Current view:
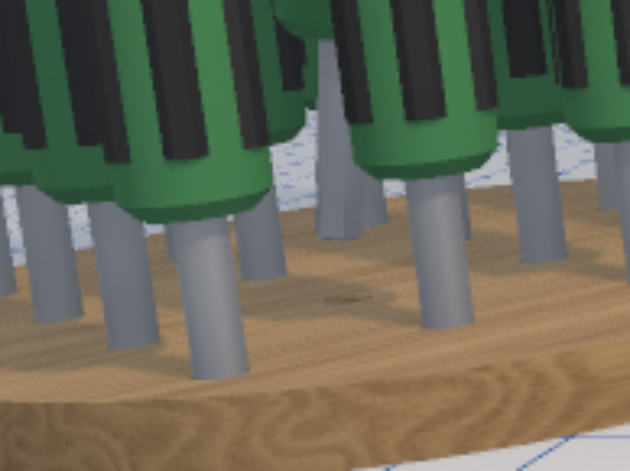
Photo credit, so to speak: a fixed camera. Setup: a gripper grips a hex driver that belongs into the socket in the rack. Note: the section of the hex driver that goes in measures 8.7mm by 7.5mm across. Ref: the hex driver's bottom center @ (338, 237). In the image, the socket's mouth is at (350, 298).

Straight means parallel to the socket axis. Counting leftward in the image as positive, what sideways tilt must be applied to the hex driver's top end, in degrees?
9°

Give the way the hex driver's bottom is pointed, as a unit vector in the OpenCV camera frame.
[-0.07, 0.98, 0.19]

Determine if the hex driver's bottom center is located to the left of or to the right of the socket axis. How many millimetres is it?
left, 0.6 mm

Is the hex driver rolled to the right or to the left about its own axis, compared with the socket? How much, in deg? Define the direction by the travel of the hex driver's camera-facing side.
Unclear from this view: somewhere between 11° right and 42° right. A closer look or another angle would help.

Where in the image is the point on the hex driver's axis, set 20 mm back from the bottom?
(341, 127)

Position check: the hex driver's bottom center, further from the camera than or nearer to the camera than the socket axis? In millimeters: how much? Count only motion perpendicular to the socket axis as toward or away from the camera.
Can't tell exactly from this view: somewhere between 12.0 mm nearer and 2.0 mm further. I'd look again from closer, or from another side.

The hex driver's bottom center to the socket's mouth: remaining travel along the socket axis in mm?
11.4 mm

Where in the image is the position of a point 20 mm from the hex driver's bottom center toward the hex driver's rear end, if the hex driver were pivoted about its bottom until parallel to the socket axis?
(323, 128)

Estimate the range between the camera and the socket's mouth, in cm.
45.7 cm

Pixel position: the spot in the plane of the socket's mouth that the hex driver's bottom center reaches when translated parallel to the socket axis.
(346, 298)

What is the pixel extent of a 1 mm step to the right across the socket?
5.6
